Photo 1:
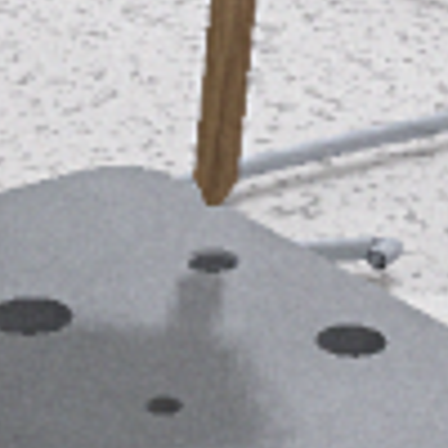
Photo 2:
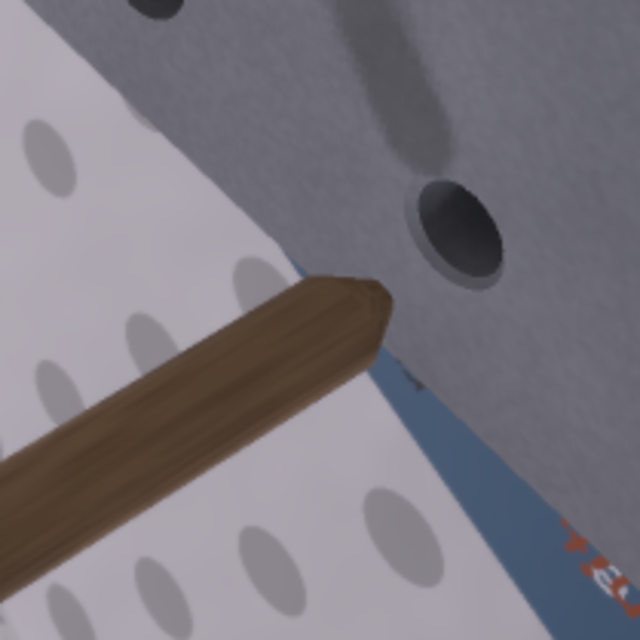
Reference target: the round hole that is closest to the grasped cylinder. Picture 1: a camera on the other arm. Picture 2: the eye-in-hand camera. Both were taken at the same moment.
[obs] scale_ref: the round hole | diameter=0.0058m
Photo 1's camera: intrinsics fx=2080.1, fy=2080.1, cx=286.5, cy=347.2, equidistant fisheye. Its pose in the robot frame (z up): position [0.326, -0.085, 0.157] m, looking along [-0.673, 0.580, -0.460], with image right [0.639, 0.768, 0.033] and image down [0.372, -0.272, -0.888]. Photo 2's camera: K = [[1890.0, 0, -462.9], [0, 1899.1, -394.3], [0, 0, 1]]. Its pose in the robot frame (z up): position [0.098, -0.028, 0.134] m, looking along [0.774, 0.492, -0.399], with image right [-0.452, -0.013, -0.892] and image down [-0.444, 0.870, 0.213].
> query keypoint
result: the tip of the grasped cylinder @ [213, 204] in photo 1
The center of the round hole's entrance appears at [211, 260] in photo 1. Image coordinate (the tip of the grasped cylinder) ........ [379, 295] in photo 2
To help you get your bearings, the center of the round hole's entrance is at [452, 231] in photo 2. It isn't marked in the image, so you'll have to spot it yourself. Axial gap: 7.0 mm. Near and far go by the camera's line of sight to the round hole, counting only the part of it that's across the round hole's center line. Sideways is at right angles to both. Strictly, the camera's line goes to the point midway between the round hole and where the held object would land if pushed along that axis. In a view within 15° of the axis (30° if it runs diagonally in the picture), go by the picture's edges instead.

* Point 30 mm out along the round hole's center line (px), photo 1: [216, 29]
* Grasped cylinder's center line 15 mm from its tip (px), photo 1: [224, 86]
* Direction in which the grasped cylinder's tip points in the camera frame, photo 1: [-0.10, 0.92, 0.38]
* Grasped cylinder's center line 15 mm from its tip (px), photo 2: [183, 417]
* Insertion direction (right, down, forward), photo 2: [0.89, -0.21, 0.40]
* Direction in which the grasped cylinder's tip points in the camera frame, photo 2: [0.88, -0.31, 0.36]
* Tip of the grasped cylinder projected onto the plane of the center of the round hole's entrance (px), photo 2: [463, 253]
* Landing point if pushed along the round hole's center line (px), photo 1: [212, 255]
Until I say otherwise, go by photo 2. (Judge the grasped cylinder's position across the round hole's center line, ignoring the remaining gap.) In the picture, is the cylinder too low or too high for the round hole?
It's too low in the picture.
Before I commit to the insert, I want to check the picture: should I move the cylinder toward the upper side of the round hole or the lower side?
Move it toward the upper side in the picture.
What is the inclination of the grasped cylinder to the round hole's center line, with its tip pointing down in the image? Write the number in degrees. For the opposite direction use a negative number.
-3.8
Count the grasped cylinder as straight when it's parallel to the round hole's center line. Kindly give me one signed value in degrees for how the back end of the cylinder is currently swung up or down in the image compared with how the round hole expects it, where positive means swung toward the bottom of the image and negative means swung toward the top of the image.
+3.8°
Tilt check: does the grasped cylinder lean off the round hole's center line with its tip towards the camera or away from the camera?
Towards
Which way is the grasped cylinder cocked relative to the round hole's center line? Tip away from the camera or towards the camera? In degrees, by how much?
5.1 degrees towards
